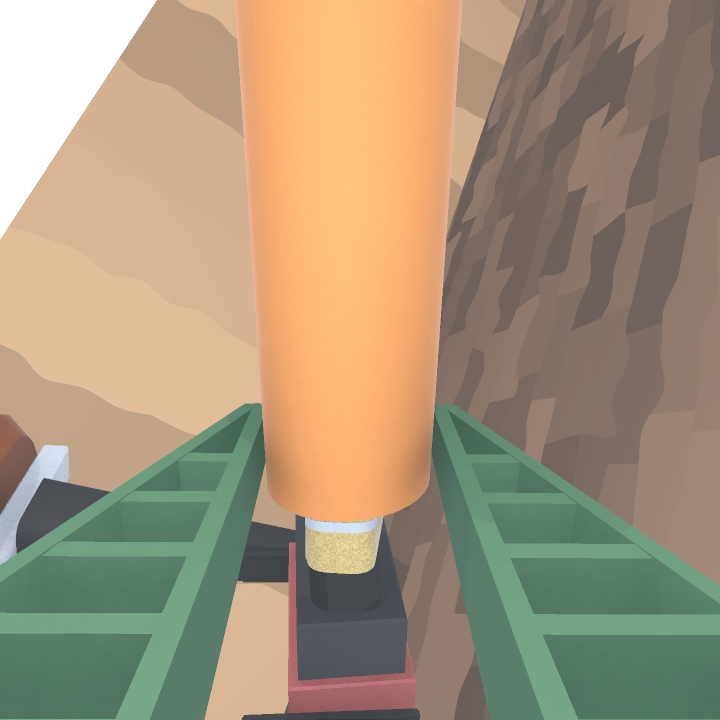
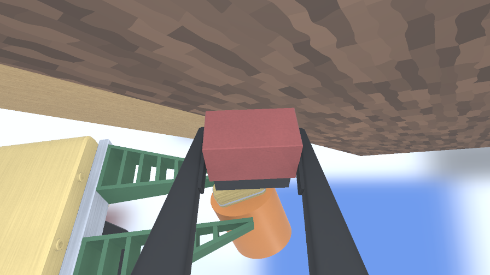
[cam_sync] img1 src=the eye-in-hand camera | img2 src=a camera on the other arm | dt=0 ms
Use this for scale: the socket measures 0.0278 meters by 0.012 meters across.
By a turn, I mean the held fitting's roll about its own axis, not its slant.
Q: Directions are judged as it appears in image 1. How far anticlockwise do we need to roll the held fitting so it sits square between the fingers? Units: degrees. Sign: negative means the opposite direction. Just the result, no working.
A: 7
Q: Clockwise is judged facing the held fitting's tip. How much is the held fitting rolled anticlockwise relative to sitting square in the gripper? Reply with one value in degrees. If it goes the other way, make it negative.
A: 7
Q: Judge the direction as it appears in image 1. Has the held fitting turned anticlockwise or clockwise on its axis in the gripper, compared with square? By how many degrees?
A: 7° clockwise
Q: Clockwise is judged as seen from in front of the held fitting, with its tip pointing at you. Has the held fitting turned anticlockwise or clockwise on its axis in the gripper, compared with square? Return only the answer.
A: anticlockwise
